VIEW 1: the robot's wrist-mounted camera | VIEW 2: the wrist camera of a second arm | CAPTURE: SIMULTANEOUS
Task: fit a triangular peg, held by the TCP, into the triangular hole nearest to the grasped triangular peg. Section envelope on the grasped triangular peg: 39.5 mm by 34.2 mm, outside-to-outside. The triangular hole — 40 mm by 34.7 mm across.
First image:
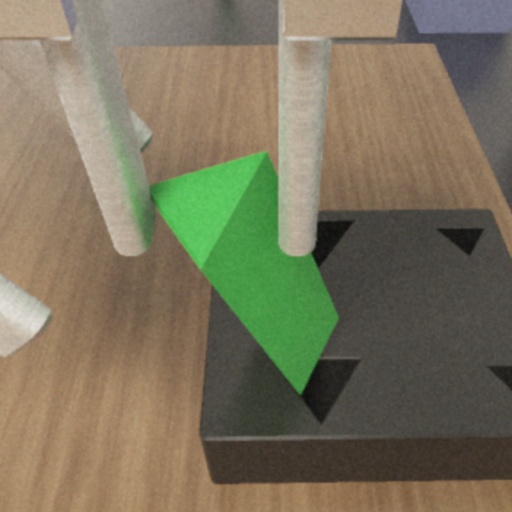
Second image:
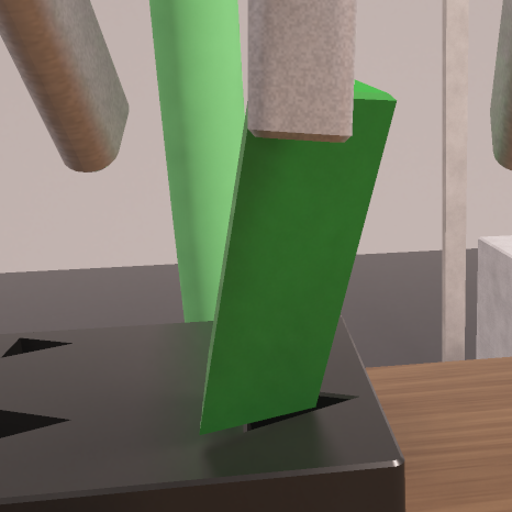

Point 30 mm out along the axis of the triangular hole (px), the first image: (322, 332)
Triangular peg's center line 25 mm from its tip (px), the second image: (254, 333)
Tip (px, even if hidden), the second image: (241, 400)
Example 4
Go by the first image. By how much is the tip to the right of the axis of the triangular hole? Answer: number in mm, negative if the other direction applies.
-9.7
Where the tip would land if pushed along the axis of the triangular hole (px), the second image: (243, 415)
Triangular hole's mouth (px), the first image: (317, 378)
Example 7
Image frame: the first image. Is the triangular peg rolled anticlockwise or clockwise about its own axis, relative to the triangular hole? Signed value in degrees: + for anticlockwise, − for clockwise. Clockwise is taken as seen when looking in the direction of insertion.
-1
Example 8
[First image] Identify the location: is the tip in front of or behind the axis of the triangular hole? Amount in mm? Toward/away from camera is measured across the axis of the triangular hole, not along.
Behind, 11.7 mm
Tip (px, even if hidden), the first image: (298, 349)
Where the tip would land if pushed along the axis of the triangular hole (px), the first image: (297, 356)
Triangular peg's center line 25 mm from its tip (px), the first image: (281, 323)
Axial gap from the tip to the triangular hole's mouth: 5.2 mm
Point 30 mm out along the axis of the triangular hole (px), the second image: (276, 312)
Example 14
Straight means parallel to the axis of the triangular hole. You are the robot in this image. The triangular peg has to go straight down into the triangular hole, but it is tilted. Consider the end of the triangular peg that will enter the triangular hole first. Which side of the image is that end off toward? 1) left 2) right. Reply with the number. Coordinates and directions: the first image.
2
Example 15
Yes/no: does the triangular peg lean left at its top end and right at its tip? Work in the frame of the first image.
yes
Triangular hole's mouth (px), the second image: (283, 402)
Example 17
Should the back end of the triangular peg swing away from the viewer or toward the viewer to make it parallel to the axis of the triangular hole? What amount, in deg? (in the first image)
Away, 16°
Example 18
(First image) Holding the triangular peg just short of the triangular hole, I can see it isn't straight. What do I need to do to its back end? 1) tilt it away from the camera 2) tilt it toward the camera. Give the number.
1
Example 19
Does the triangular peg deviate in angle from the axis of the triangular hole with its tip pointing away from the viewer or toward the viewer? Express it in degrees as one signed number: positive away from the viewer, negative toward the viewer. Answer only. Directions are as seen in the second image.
19
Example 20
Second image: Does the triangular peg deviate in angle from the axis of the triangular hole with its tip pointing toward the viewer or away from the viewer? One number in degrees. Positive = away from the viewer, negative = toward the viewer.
19
